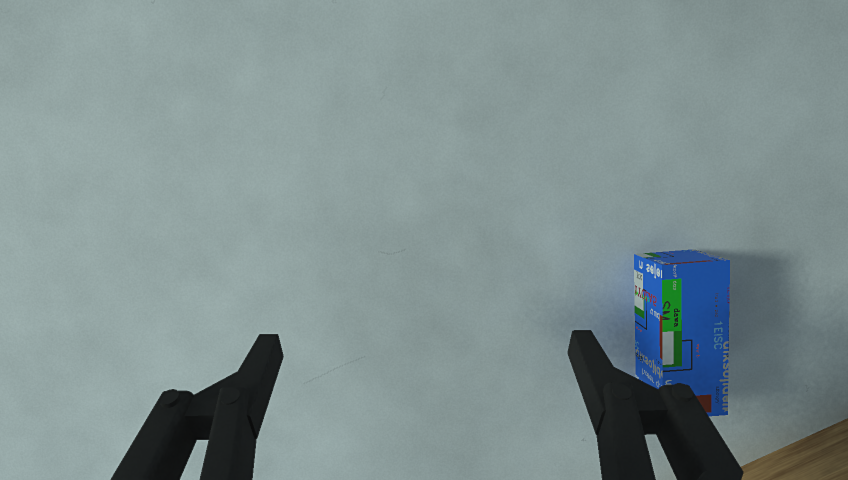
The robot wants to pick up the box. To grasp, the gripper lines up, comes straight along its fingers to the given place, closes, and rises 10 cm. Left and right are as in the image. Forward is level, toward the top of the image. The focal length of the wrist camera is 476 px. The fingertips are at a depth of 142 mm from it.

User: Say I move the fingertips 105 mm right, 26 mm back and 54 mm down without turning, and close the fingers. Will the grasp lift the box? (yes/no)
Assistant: yes

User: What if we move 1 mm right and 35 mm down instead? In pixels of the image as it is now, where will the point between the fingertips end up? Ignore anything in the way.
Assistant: (427, 310)

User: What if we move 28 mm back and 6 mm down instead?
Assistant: (425, 420)

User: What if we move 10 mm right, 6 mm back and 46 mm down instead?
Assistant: (450, 315)

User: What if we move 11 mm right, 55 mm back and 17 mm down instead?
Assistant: (456, 475)

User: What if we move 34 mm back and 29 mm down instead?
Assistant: (424, 404)

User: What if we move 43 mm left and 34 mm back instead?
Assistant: (286, 449)
